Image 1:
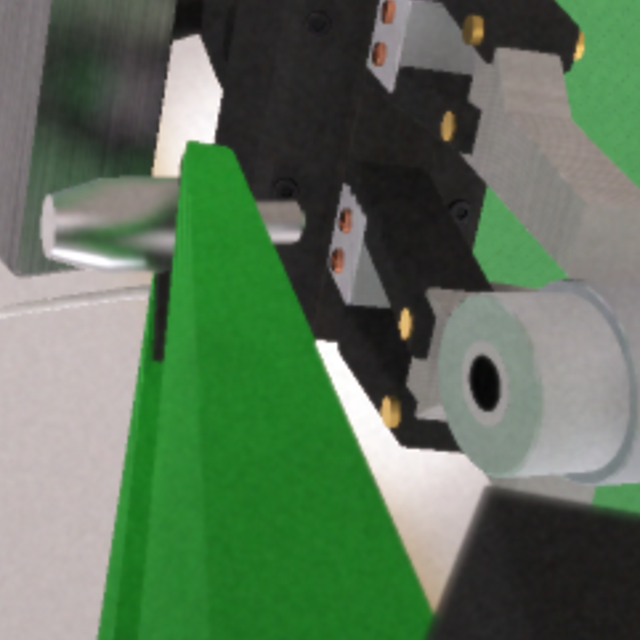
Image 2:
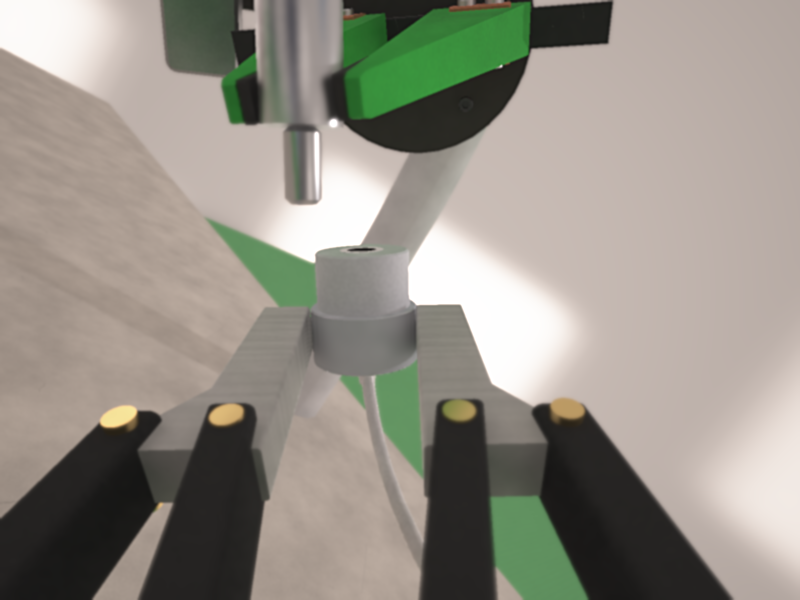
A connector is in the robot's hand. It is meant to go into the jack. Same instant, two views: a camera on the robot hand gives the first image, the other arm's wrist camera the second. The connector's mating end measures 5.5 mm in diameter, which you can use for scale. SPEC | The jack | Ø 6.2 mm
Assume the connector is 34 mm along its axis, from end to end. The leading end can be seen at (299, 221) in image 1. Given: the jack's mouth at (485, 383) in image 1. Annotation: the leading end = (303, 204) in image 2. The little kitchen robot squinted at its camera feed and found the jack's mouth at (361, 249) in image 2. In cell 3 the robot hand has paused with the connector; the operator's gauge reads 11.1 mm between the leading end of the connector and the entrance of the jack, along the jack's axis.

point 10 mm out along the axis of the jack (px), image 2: (359, 201)

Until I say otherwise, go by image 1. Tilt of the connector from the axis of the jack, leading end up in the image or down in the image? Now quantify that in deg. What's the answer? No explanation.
up, 2°

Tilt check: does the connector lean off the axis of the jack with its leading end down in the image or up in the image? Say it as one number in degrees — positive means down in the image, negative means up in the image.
-2

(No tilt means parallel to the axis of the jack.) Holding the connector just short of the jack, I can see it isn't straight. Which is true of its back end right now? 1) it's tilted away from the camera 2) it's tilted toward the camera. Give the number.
1

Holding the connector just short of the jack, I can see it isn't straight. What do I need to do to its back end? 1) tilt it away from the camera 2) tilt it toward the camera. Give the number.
2
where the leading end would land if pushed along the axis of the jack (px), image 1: (371, 222)
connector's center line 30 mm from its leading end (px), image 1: (80, 225)
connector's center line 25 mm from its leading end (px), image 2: (299, 19)

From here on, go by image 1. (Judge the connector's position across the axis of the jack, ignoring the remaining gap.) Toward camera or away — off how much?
24 mm away from the camera.

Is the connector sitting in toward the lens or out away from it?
out
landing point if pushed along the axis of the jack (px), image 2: (308, 277)
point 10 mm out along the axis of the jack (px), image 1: (409, 386)

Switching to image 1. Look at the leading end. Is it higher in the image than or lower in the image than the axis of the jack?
higher

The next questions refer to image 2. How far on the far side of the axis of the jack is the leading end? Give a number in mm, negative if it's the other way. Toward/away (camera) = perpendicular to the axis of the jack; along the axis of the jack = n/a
-29

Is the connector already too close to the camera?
Yes

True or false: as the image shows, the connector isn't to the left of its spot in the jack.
False
